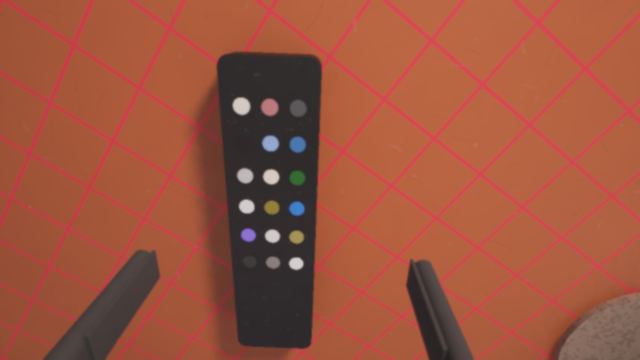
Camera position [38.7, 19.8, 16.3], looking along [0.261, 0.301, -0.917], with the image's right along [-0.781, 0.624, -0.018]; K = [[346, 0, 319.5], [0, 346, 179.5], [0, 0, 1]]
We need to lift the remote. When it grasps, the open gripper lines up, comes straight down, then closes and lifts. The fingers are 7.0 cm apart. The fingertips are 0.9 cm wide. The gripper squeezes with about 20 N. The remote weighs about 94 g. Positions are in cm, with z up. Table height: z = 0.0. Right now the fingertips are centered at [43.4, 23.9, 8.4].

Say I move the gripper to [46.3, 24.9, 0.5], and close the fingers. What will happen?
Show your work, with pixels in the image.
Open fingertips: [205, 209] and [339, 214]
Their height above the table: 0.5 cm
Way in: clear.
The fingers overlap it by 1.3 cm from their tips.
Width at the pads: 4.2 cm
Once gripped, the pads press on it head-on.
Weight: about 94 g
Center of mass: [274, 220], 0.2 cm horizontally from the middle of where it's gripped
The pads can hold that.
Answer: It's held firmly, and lifts cleanly.
